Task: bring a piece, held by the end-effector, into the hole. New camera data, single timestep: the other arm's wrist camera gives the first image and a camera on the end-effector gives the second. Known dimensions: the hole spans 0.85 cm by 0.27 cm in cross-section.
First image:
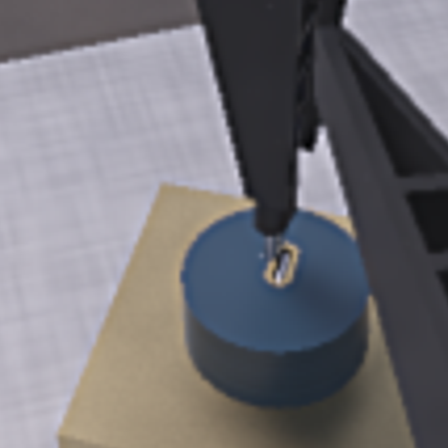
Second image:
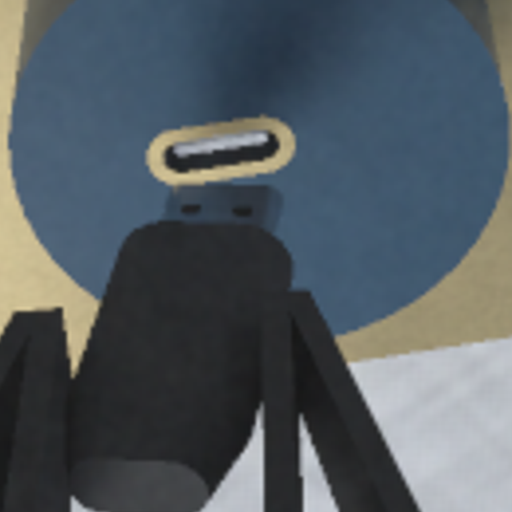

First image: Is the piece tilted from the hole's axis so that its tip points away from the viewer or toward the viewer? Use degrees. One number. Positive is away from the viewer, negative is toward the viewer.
-11.1
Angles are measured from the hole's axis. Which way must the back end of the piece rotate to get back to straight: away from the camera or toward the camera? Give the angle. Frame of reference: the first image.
Toward the camera, 11.1°
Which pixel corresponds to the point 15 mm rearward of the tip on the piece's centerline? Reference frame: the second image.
(185, 333)
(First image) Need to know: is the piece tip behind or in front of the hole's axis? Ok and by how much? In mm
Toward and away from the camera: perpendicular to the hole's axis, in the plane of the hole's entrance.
0.2 mm behind
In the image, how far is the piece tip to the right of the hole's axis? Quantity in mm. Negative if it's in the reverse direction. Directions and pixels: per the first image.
-1.5
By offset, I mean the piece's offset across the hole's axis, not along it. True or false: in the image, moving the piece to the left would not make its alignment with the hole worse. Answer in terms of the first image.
False
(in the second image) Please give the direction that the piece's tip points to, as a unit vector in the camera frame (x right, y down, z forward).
[0.10, -0.58, 0.81]
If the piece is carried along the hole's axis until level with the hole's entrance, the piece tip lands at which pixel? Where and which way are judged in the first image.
(274, 263)
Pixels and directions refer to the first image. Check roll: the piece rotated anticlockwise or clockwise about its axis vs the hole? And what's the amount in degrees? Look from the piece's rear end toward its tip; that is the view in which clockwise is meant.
5.4 deg clockwise
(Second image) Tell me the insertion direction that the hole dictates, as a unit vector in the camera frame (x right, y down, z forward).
[-0.10, -0.54, 0.83]
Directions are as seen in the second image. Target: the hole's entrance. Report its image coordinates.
(221, 151)
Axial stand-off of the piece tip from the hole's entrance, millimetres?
3.5 mm
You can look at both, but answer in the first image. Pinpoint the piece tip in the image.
(274, 250)
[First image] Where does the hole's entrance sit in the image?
(282, 264)
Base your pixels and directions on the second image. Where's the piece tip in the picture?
(227, 195)
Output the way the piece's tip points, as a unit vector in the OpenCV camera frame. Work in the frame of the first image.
[0.01, 0.91, 0.41]
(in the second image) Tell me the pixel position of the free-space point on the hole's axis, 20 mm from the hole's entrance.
(222, 322)
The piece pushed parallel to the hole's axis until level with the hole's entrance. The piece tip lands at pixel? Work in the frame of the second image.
(226, 168)
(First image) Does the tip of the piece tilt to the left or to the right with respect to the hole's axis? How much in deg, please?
1.8 deg left
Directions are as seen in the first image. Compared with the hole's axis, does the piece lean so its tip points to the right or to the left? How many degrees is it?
1.8 deg left
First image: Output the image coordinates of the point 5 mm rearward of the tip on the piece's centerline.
(274, 228)
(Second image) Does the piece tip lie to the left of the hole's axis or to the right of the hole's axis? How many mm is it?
0.4 mm right
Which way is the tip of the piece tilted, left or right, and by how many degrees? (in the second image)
Right, 10.9 degrees
